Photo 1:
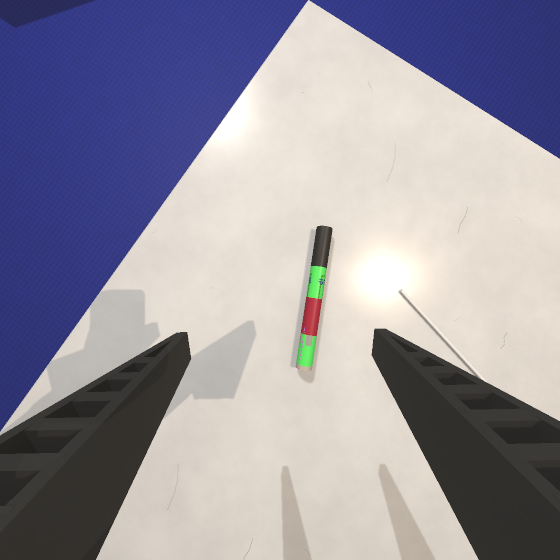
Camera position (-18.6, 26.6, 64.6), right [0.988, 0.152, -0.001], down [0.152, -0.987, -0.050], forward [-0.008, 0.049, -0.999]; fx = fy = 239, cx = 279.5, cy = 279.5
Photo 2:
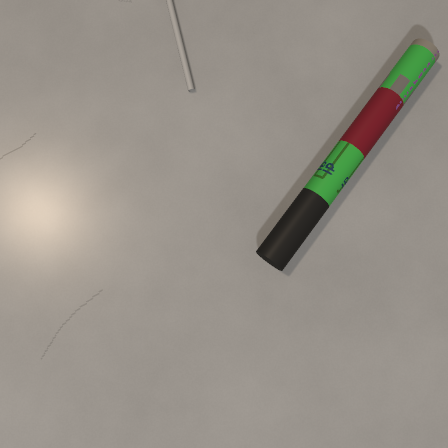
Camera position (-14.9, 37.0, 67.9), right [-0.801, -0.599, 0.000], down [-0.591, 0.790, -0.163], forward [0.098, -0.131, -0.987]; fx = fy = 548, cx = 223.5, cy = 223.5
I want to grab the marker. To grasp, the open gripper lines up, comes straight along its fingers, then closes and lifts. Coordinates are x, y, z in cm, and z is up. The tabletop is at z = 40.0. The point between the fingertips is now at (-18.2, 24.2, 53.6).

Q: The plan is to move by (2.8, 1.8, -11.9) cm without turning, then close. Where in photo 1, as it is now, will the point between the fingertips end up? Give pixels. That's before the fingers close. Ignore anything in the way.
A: (312, 302)

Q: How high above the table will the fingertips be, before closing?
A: 1.7 cm

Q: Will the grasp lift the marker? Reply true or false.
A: false

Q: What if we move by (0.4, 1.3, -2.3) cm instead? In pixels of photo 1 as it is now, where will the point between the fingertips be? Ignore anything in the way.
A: (291, 312)

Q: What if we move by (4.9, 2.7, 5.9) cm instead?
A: (533, 314)

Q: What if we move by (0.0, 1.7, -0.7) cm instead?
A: (286, 304)

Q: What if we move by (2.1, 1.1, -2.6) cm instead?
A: (321, 319)

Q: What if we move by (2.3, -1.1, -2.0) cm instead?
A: (320, 364)

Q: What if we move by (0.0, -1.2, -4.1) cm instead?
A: (277, 348)

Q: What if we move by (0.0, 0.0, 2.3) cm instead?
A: (281, 357)

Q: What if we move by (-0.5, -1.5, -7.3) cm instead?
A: (270, 341)
